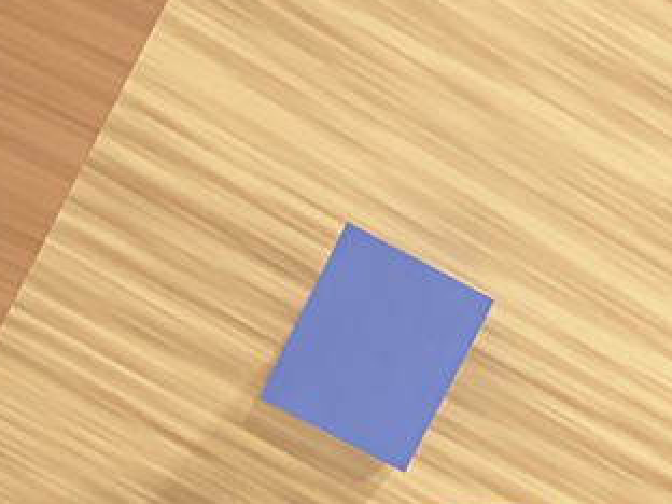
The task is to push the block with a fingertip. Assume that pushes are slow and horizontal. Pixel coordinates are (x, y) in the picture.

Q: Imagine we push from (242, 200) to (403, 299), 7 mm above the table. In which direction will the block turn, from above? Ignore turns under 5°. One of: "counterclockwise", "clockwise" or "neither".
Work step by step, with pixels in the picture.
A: In the picture, it goes mostly right.
The center of mass is at (388, 345). Projected to the push's height, it's at (395, 343).
The push's line passes above the center of mass.
Pushing right, above the center of mass, turns it clockwise.
Answer: clockwise
